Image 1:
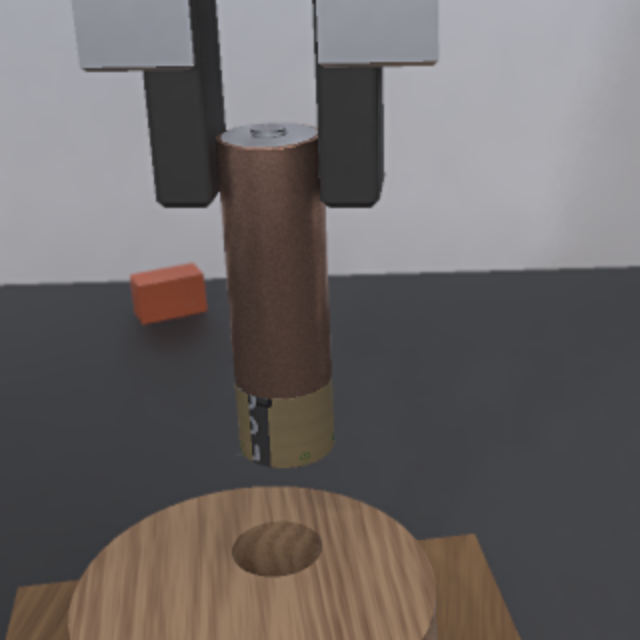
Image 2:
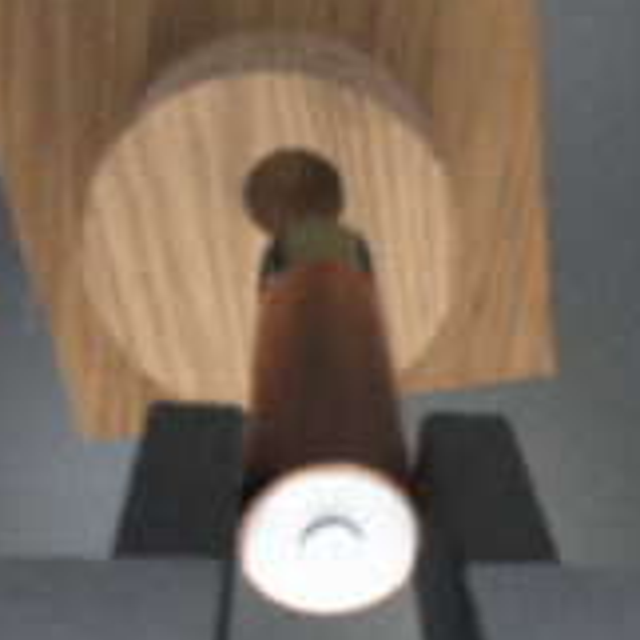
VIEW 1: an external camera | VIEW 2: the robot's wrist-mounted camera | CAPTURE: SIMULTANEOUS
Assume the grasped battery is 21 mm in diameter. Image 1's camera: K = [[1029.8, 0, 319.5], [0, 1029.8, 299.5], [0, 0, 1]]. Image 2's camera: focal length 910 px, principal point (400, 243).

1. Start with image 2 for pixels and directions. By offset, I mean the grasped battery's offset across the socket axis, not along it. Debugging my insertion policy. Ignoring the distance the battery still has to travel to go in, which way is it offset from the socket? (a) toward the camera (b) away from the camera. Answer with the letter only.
b

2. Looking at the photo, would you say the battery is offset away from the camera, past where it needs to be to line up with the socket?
Yes

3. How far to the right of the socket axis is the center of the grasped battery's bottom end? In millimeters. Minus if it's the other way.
4.6
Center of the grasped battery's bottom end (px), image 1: (287, 443)
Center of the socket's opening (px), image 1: (277, 548)
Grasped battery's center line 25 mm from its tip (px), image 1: (281, 341)
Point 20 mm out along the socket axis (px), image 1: (271, 475)
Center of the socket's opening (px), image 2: (294, 196)
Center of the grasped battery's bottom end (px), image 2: (317, 271)
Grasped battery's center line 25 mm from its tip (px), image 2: (320, 340)
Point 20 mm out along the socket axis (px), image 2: (292, 234)
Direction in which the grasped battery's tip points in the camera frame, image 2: [-0.11, -0.41, 0.91]
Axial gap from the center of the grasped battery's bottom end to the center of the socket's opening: 30.0 mm
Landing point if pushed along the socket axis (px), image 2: (316, 209)
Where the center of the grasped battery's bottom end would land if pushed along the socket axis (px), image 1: (295, 554)

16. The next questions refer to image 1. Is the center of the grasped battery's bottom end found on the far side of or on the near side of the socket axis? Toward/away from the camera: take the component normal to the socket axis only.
Near side

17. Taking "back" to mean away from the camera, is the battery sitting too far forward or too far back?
too far forward

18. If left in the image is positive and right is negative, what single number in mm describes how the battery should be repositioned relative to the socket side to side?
+4.2 mm
